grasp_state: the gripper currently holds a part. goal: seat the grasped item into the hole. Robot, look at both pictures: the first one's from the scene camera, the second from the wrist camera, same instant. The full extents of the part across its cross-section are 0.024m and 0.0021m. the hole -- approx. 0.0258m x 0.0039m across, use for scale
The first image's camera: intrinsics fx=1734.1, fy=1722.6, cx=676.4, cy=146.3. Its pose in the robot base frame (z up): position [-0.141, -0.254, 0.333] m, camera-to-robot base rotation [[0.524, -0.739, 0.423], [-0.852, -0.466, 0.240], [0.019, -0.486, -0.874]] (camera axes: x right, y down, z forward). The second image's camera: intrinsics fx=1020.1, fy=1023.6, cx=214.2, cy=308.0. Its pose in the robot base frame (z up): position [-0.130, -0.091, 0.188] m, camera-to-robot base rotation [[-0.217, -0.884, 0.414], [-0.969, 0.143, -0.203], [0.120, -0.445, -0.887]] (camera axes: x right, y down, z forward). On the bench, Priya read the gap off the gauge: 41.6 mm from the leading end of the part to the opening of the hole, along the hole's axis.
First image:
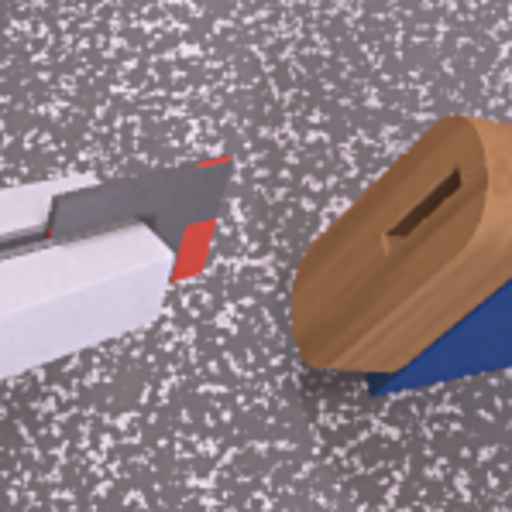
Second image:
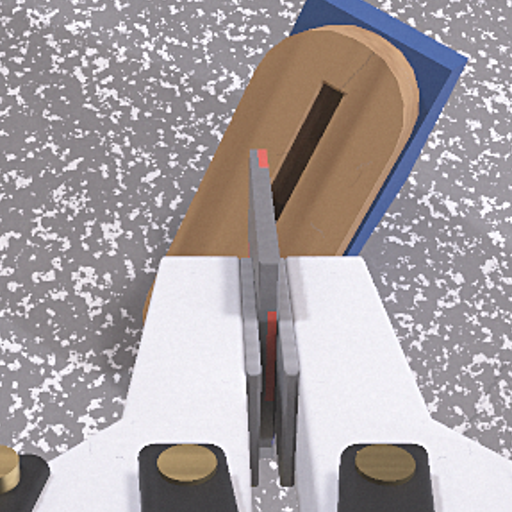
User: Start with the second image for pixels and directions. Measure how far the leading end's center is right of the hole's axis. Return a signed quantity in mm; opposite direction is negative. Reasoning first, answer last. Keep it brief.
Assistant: Leading end at (255, 235), hole at (297, 157)
Gap along the axis ≈ 41.6 mm
Pushed straight in, it lands at (331, 175)
Its miss has a component of 33.9 px right
Scale that way ≈ 5.8 px/mm
Offset = 33.9 / 5.8 = 5.8 mm
Answer: 5.8
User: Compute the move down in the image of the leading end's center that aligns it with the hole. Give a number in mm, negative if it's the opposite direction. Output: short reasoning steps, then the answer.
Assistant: Leading end at (255, 235), hole at (297, 157)
Gap along the axis ≈ 41.6 mm
Pushed straight in, it lands at (331, 175)
Its miss has a component of 16.2 px down in the image
Scale that way ≈ 5.92 px/mm
Offset = 16.2 / 5.92 = 2.7 mm
Answer: -2.7
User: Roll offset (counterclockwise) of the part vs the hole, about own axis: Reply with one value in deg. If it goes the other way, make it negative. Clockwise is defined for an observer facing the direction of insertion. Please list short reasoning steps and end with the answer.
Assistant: Across its leading end, its midline runs from (247, 235) to (263, 235)
Matched to the hole, that would run from (248, 232) to (263, 238)
So it's rolled about 24° counterclockwise
Answer: 24
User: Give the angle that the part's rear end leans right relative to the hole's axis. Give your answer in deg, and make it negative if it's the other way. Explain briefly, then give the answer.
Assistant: Leading end at (255, 235)
30 mm back along its center line: (265, 356)
If it were straight, that would be at (169, 304)
The difference has a component of 90.1 px right
At about 9.02 px/mm, that's 90.1 / 9.02 = 10.0 mm
Its rear end leans asin(10.0 / 30) = 19° that way, so its leading end points left
Answer: 19
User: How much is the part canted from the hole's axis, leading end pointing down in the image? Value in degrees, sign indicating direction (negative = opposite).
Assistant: -10
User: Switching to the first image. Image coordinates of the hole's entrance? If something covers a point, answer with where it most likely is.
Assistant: (420, 210)
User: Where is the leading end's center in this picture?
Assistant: (214, 214)
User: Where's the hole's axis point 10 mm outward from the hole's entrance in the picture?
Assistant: (373, 203)
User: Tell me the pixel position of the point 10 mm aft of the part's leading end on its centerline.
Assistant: (163, 228)
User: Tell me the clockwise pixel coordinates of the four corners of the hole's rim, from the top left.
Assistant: (383, 234), (456, 166), (460, 184), (386, 252)
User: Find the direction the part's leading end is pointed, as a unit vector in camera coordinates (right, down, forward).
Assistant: [0.61, -0.20, 0.77]
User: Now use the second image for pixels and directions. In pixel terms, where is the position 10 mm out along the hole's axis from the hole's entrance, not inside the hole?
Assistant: (281, 168)
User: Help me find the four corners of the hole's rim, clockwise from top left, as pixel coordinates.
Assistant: (323, 83), (343, 94), (273, 227), (254, 216)
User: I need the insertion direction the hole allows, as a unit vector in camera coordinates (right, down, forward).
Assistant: [0.34, -0.30, 0.89]
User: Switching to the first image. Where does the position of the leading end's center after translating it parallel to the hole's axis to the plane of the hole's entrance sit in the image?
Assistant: (427, 240)
